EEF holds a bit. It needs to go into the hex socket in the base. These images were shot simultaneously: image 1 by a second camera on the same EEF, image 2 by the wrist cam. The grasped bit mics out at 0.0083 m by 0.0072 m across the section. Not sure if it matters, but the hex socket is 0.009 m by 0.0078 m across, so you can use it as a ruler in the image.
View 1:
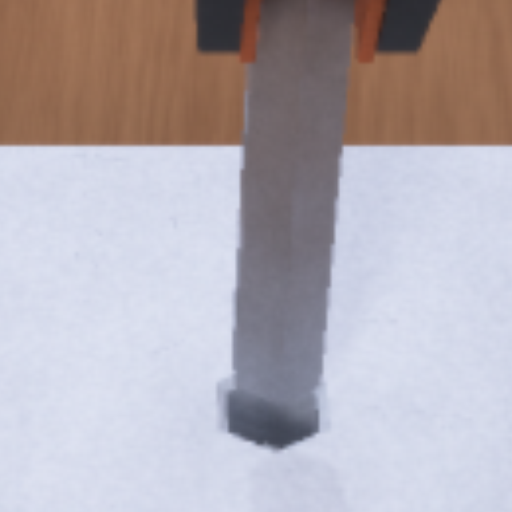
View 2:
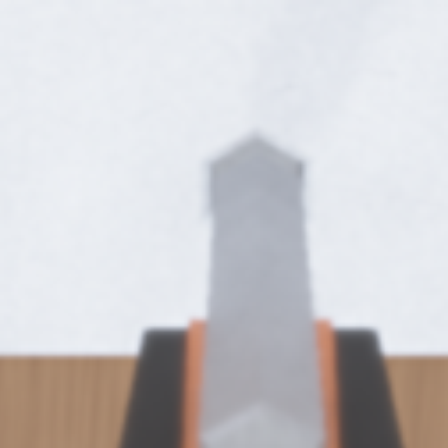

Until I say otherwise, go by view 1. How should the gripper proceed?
It's lined up and straight, so guide it straight in.

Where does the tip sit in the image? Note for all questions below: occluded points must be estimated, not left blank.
(275, 372)

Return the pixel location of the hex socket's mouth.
(273, 405)

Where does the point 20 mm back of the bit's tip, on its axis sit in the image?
(288, 196)

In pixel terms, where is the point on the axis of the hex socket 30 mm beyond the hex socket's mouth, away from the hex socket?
(291, 139)

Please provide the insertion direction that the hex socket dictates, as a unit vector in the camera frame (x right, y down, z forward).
[0.00, 0.75, 0.66]

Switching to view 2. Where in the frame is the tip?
(258, 201)

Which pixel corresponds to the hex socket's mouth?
(257, 190)

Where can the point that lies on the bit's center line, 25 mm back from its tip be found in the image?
(259, 286)

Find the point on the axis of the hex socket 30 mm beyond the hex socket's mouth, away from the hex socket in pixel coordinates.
(258, 290)

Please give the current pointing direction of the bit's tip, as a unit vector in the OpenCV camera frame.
[0.00, -0.30, 0.95]

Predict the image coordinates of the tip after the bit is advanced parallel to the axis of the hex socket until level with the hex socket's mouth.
(258, 189)

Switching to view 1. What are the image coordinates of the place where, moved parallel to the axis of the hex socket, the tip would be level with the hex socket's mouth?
(273, 405)

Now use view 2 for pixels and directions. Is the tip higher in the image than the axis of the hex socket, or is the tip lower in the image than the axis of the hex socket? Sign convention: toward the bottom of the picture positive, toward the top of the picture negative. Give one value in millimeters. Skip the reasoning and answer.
0
